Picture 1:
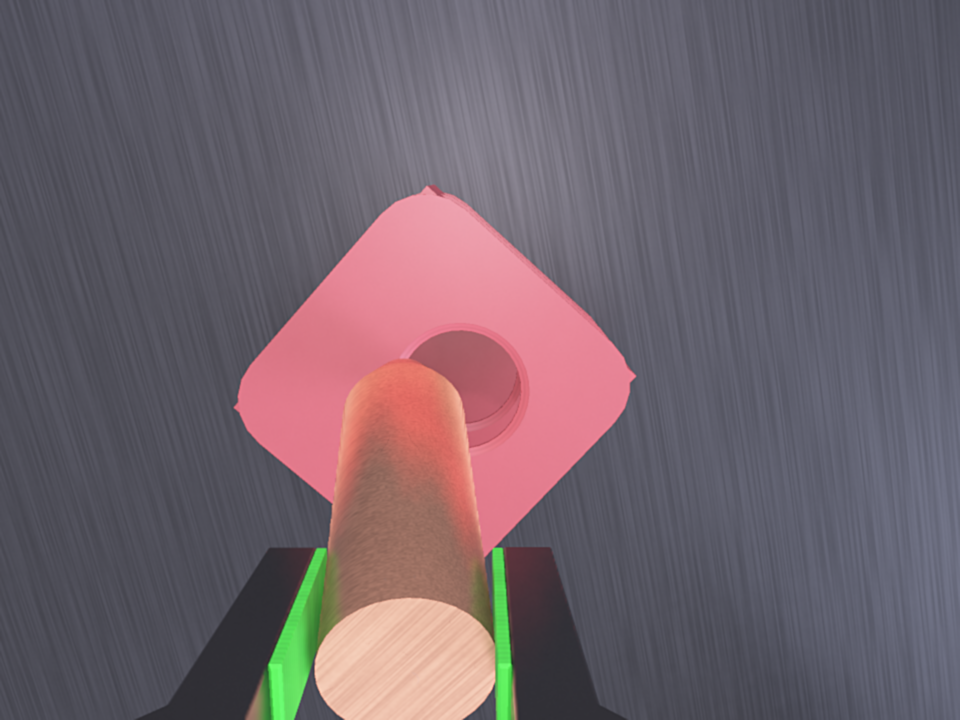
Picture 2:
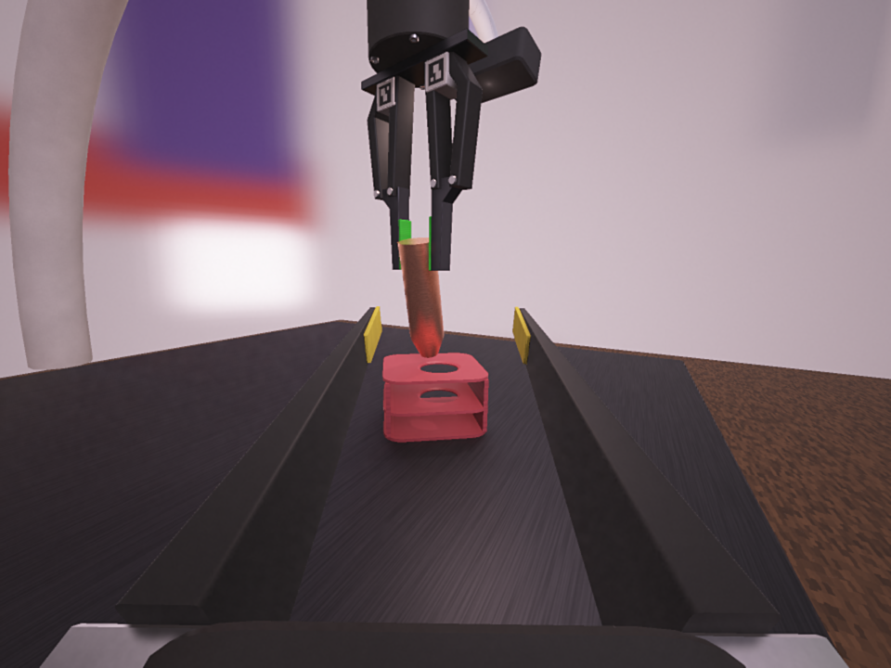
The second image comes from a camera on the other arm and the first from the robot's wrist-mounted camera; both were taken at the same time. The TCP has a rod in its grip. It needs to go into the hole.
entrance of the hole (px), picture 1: [460, 391]
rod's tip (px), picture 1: [403, 384]
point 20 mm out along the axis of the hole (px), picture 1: [458, 413]
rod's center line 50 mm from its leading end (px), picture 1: [405, 512]
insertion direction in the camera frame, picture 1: [0.00, -0.21, 0.98]
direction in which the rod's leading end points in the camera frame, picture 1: [-0.08, -0.44, 0.89]
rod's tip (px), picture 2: [429, 353]
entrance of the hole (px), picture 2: [439, 366]
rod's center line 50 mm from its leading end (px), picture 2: [422, 293]
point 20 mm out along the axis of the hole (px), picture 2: [439, 341]
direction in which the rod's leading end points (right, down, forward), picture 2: [0.08, 0.91, 0.40]
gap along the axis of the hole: 0.7 cm
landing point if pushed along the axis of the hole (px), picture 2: [429, 362]
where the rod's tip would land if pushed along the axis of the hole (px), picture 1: [405, 377]
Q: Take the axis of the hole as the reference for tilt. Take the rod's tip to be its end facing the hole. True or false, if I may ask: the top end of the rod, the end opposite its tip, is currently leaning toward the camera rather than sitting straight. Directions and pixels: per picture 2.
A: True
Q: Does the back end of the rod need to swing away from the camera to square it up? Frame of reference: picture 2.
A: Yes
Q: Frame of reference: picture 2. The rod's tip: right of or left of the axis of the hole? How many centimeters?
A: left, 0.8 cm
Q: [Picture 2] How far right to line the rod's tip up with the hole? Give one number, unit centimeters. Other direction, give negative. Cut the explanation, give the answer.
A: +0.8
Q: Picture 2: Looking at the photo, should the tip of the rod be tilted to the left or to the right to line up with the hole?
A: To the left.
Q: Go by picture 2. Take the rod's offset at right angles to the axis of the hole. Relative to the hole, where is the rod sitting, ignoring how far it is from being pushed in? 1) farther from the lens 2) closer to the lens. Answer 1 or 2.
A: 1
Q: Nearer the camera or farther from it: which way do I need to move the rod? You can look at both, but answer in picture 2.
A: Nearer the camera.
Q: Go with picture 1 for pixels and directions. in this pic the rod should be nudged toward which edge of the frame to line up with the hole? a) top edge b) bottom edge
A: b
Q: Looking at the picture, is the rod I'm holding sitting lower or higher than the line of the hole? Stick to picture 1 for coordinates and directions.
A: higher
